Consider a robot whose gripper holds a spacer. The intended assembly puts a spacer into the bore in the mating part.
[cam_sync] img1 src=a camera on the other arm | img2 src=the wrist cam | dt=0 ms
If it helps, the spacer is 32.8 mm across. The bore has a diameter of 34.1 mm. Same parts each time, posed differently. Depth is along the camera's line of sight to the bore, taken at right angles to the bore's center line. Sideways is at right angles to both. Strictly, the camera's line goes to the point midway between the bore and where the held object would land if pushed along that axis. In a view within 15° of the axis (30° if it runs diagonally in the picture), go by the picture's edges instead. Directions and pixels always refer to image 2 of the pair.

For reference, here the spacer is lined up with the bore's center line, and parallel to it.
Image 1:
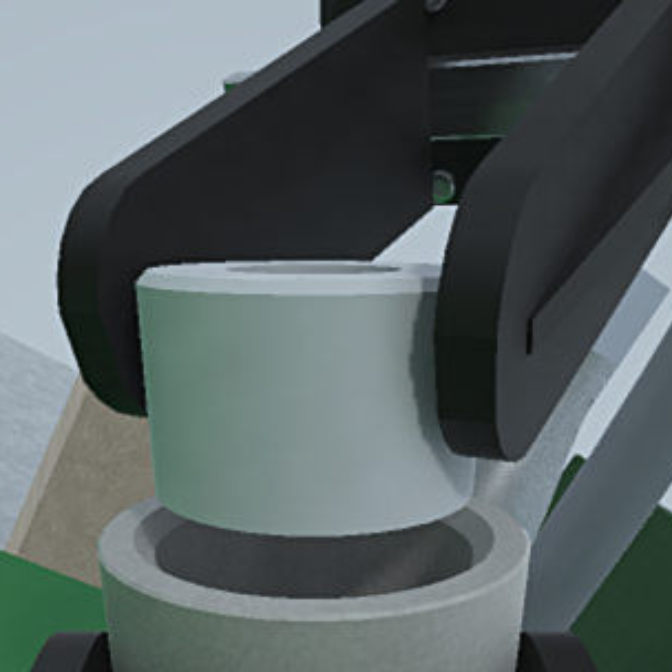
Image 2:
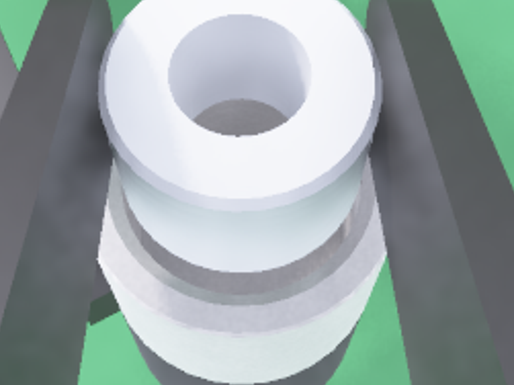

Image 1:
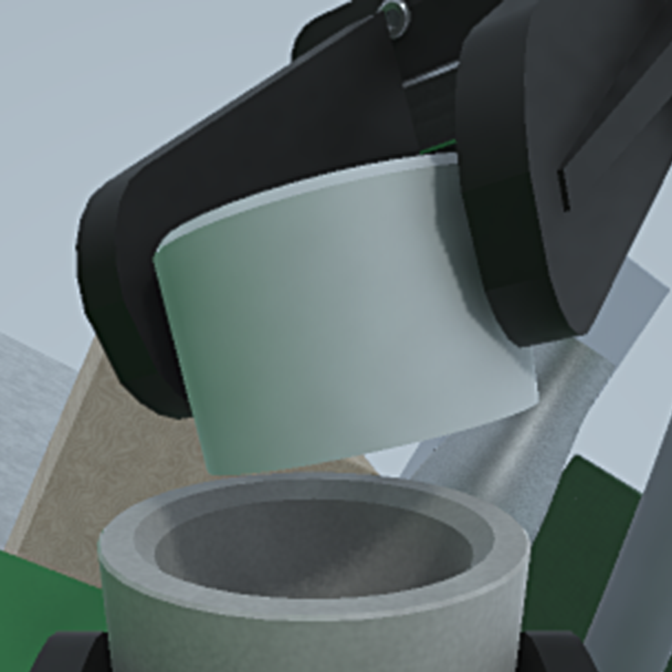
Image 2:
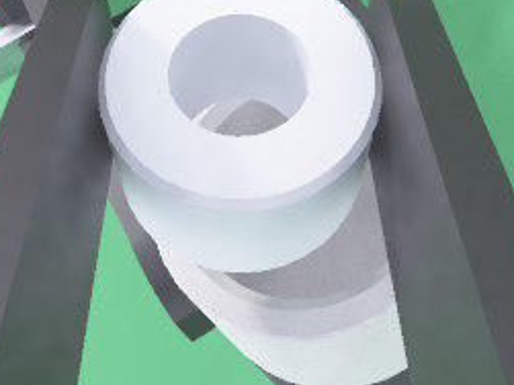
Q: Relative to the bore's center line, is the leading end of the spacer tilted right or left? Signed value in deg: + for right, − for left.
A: -13
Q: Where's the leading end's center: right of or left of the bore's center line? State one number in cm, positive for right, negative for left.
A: -0.56

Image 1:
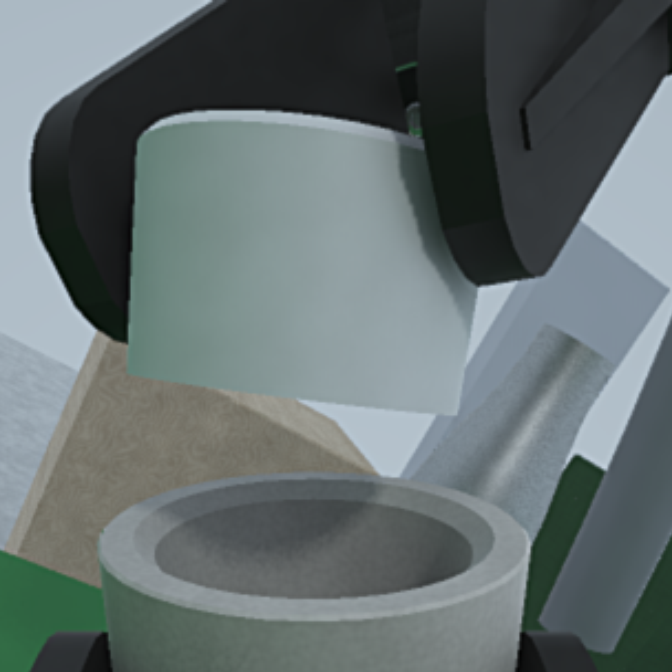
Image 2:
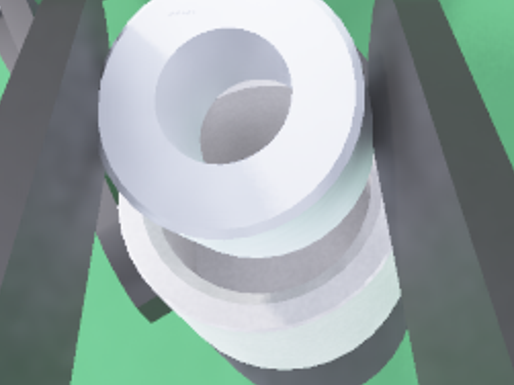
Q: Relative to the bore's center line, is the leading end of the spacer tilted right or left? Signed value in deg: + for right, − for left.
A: 6
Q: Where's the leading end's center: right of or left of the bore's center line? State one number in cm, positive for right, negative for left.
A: 0.21
